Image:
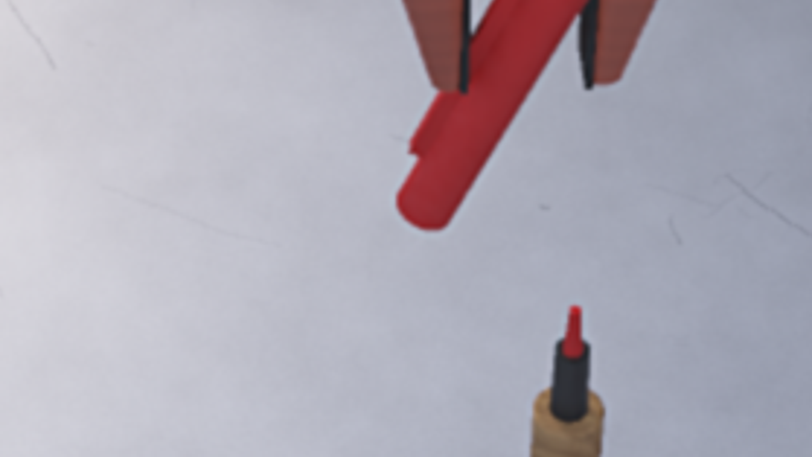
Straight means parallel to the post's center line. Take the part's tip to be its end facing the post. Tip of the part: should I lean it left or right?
Right.
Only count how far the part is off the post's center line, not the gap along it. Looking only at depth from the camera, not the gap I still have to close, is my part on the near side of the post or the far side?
It's on the near side.
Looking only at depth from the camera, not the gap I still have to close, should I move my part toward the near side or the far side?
Toward the far side.
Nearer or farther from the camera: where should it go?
farther
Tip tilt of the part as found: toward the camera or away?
As found, the tip is tilted 2.6° away from the camera.
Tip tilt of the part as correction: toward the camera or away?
As correction, the tip should be tilted 2.6° toward the camera.
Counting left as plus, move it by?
-23 mm
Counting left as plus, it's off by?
23 mm
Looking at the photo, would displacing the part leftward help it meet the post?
No
